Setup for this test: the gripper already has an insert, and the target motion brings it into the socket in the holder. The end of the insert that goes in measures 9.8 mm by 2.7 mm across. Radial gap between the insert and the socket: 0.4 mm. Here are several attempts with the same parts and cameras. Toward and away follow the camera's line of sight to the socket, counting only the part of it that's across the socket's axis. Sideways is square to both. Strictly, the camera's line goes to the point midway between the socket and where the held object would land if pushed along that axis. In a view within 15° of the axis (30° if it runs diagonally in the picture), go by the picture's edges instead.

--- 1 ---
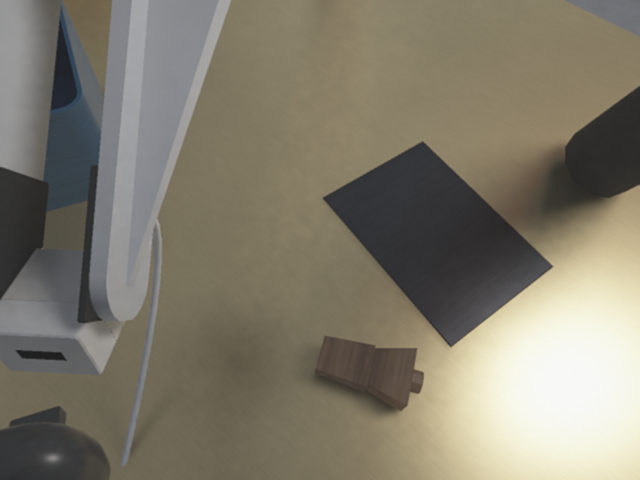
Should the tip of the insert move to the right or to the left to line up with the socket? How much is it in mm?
5.3 mm left
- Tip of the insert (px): [38, 415]

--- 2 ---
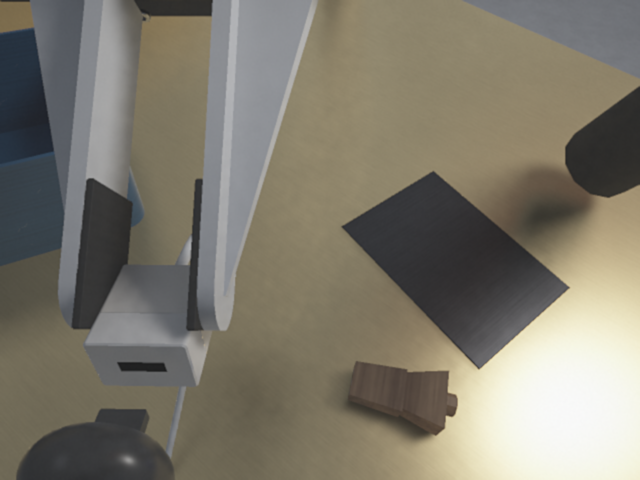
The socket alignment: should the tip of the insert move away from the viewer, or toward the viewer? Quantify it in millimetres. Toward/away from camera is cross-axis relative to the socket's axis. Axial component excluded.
0.0 mm
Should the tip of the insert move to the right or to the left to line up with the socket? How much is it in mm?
0.0 mm
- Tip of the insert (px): [125, 412]

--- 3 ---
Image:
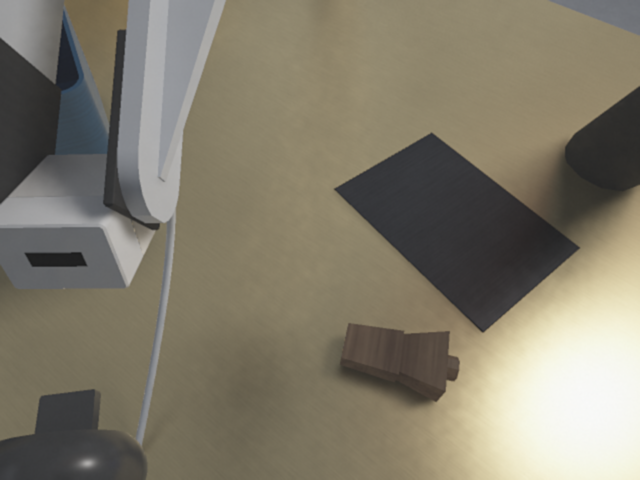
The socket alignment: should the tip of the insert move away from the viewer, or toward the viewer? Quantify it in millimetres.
13.4 mm toward
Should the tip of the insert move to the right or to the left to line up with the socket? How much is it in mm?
13.7 mm left
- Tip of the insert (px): [71, 393]

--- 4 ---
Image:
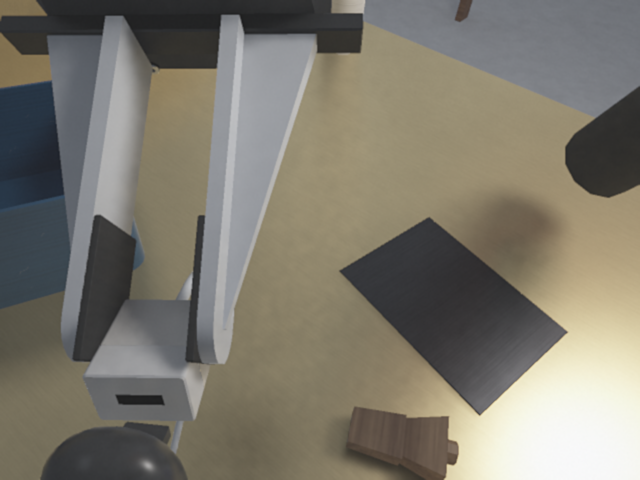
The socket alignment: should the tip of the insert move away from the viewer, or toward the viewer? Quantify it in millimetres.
1.8 mm away
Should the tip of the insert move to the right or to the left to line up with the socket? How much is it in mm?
3.9 mm left
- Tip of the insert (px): [149, 427]

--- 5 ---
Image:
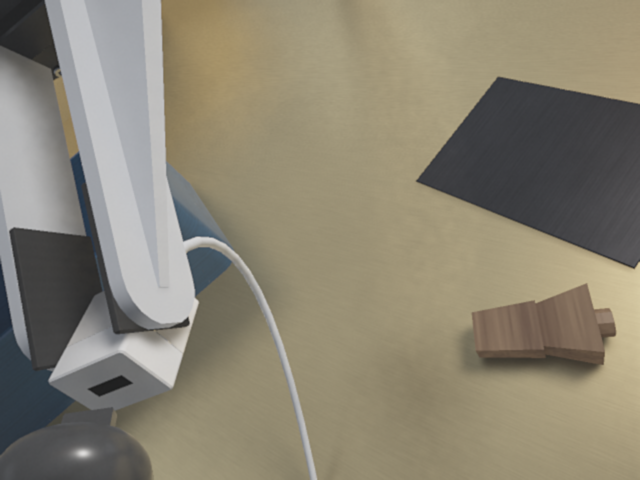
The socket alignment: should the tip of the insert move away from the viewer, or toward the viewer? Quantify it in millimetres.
1.0 mm toward
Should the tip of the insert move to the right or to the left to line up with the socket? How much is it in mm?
1.3 mm right
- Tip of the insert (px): [91, 413]

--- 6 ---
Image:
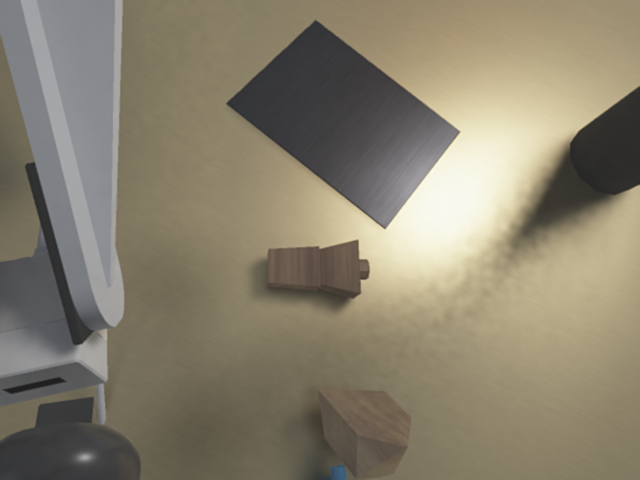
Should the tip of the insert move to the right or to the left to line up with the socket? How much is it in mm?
5.9 mm left
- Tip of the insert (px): [68, 402]

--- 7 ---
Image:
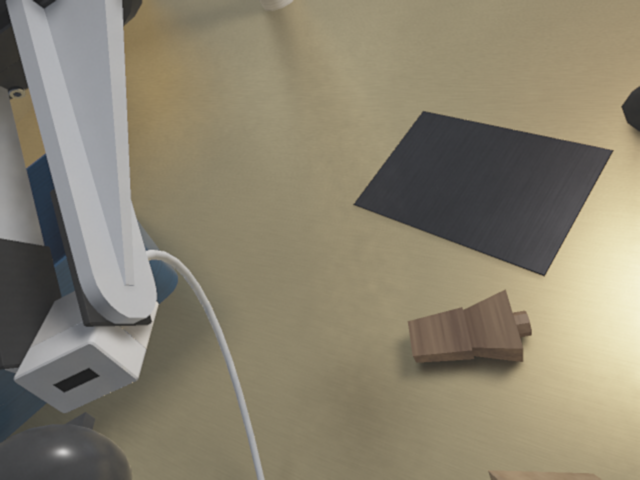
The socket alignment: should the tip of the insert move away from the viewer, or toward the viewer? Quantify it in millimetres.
0.2 mm toward
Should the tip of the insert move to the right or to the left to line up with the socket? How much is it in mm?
2.6 mm left
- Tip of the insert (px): [72, 424]

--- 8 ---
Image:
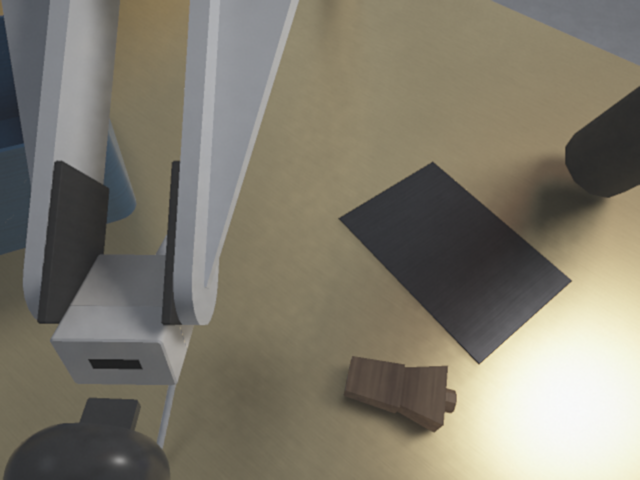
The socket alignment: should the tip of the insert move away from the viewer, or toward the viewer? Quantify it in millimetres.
0.1 mm toward
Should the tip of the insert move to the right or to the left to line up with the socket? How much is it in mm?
2.6 mm left
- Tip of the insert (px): [115, 400]
